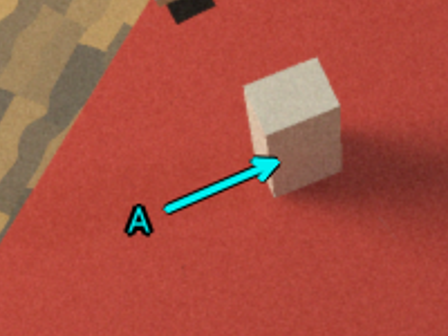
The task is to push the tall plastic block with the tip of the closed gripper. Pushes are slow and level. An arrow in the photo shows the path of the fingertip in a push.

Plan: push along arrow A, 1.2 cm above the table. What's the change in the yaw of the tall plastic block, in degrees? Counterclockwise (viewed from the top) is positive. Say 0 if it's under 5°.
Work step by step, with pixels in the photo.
The push goes from (167, 208) to (274, 162).
In the photo, it goes mostly right.
The center of mass is at (294, 130). Projected to the push's height, it's at (297, 152).
The push's line passes through the center of mass.
Pushing right, through the center of mass, slides it with almost no turn.
Answer: 0
